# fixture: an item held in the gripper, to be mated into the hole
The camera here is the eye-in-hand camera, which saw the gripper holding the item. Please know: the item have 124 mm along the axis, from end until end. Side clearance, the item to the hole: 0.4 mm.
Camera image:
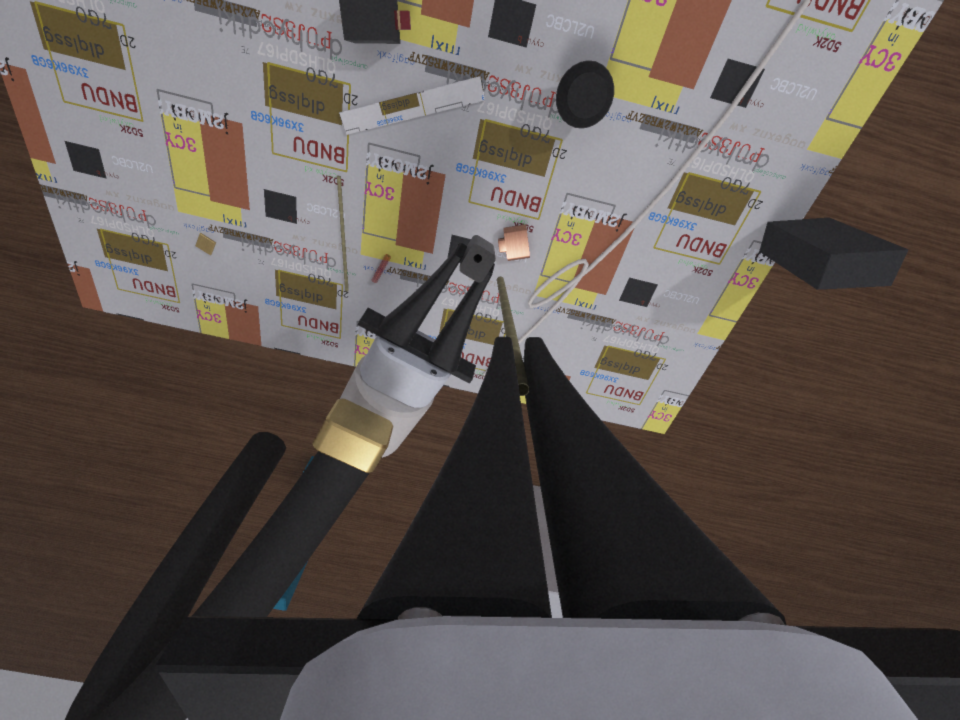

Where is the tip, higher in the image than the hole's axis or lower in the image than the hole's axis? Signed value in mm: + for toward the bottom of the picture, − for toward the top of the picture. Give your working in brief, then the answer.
Tip at (500, 279), hole at (477, 258)
Gap along the axis ≈ 10.0 mm
Pushed straight in, it lands at (499, 275)
Its miss has a component of 16.7 px toward the bottom of the picture
Scale that way ≈ 1.78 px/mm
Offset = 16.7 / 1.78 = 9.4 mm
Final answer: +9.4
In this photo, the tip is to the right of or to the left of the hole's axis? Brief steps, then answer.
Tip at (500, 279), hole at (477, 258)
Gap along the axis ≈ 10.0 mm
Pushed straight in, it lands at (499, 275)
Its miss has a component of 21.9 px to the right
Scale that way ≈ 1.78 px/mm
Offset = 21.9 / 1.78 = 12.3 mm
Final answer: Right
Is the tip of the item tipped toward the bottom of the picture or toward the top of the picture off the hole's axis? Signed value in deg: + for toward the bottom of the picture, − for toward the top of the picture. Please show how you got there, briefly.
Tip at (500, 279)
50 mm back along its center line: (505, 307)
If it were straight, that would be at (505, 310)
The difference has a component of 2.9 px toward the top of the picture
At about 2.19 px/mm, that's 2.9 / 2.19 = 1.3 mm
Its back end leans asin(1.3 / 50) = 1° that way, so its tip points toward the bottom of the picture
Final answer: +1
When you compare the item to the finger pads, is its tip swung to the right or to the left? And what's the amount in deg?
0 deg
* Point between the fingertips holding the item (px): (517, 359)
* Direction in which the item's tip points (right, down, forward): [0.00, -0.41, 0.91]
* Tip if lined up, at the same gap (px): (477, 262)
